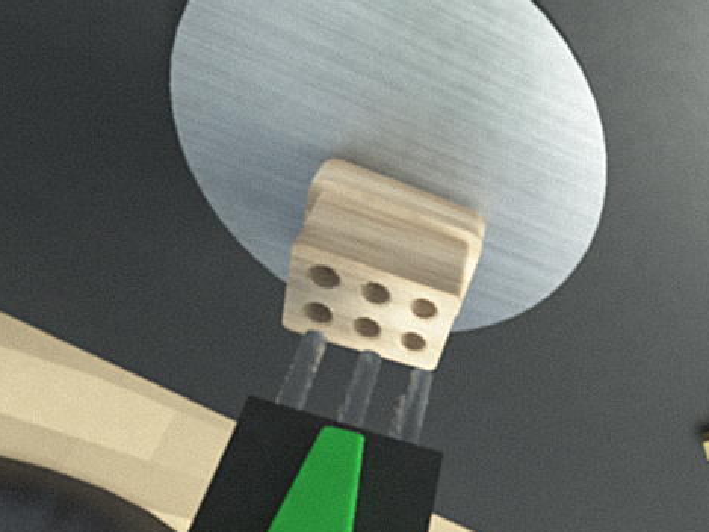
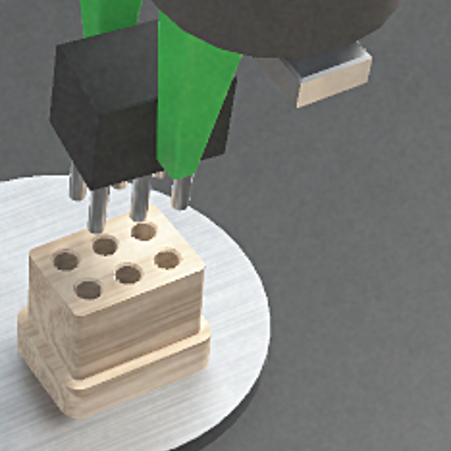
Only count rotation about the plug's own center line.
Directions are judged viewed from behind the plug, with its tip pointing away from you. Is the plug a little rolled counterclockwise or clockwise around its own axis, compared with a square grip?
Clockwise

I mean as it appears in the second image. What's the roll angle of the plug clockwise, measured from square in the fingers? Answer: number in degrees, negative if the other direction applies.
6
